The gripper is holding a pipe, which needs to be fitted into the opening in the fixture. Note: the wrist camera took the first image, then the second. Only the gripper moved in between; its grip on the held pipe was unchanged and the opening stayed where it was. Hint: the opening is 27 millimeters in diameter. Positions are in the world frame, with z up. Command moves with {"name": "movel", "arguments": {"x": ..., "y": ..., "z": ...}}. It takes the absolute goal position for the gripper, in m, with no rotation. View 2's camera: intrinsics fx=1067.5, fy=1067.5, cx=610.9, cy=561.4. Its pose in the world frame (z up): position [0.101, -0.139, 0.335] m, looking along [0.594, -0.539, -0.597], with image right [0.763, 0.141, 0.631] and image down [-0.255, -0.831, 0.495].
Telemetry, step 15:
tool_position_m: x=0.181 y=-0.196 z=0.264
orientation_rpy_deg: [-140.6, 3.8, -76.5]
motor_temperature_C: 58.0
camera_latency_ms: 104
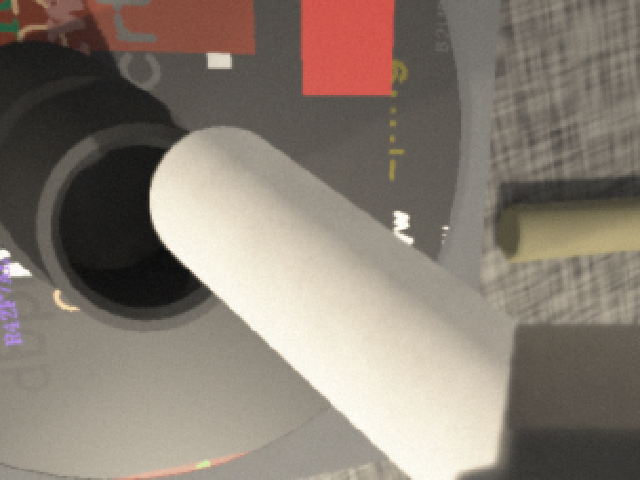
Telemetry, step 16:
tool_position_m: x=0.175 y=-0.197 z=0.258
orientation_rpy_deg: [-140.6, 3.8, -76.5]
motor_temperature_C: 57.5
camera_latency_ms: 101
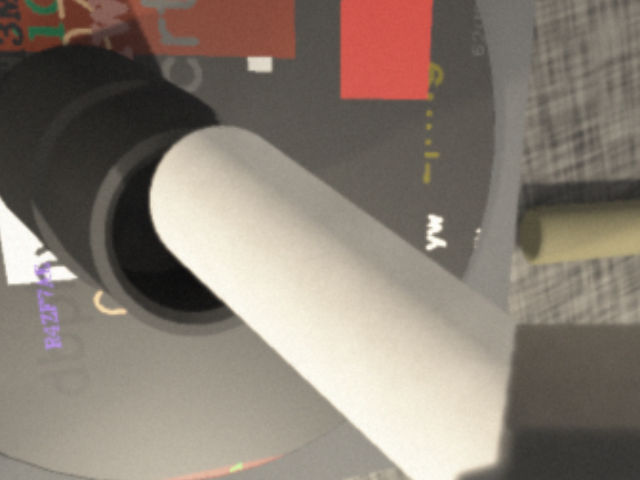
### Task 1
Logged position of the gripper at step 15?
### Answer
x=0.181 y=-0.196 z=0.264
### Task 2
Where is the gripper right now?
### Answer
x=0.175 y=-0.197 z=0.258
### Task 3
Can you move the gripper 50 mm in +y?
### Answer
{"name": "movel", "arguments": {"x": 0.175, "y": -0.147, "z": 0.258}}
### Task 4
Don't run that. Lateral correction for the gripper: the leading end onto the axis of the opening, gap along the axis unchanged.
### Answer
{"name": "movel", "arguments": {"x": 0.172, "y": -0.203, "z": 0.258}}
